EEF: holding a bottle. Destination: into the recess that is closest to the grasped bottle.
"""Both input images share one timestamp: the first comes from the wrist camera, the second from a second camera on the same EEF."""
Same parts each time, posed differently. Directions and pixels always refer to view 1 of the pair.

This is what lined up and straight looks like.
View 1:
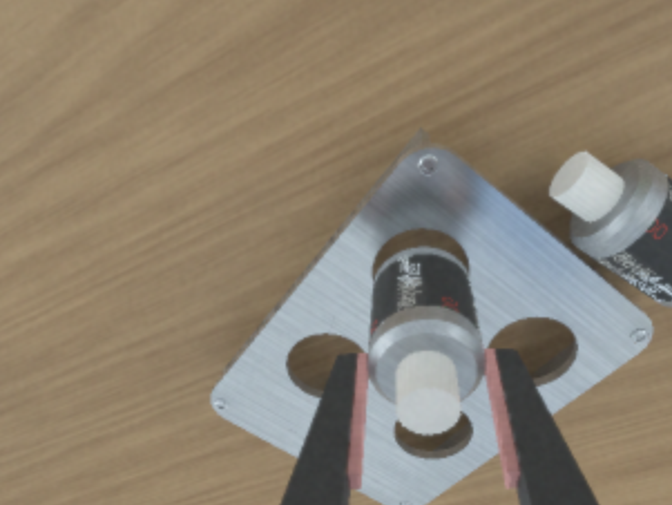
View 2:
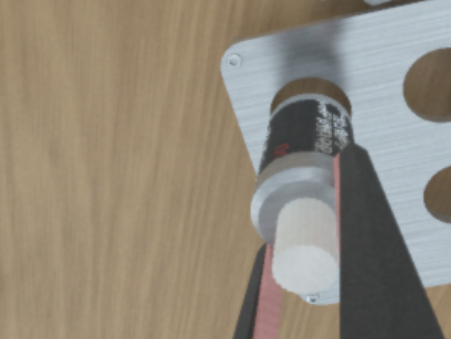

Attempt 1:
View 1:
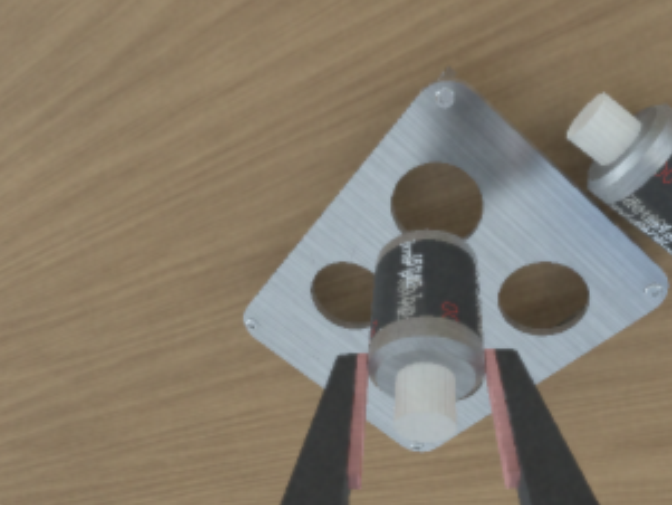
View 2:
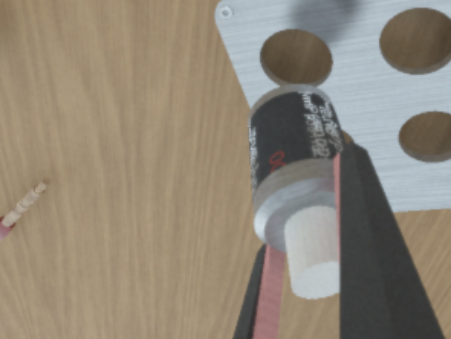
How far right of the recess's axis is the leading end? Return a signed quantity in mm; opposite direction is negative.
2.0
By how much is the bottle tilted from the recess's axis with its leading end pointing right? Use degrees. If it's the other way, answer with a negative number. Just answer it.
-12
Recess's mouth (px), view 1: (436, 207)
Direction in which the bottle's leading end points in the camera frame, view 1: [0.08, -0.80, 0.59]

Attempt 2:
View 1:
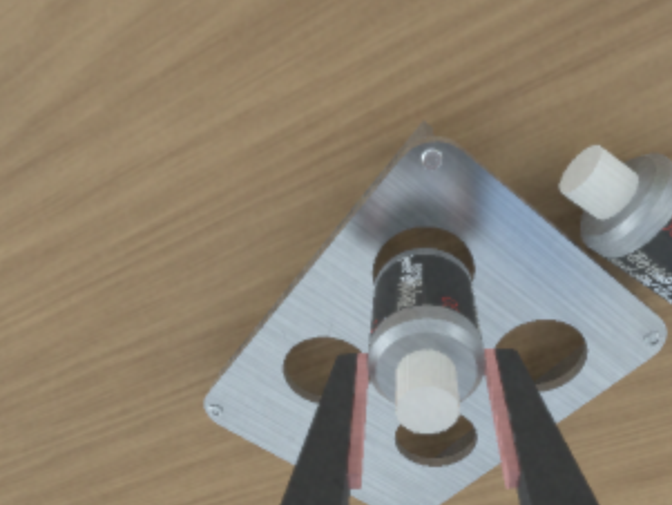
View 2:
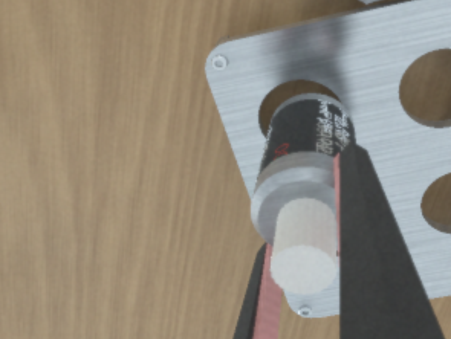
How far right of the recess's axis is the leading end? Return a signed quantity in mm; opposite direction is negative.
-0.3
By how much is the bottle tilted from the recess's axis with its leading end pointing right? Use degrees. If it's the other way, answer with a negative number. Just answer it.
1
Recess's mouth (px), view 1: (423, 273)
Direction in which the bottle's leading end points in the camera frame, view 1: [0.08, -0.60, 0.80]
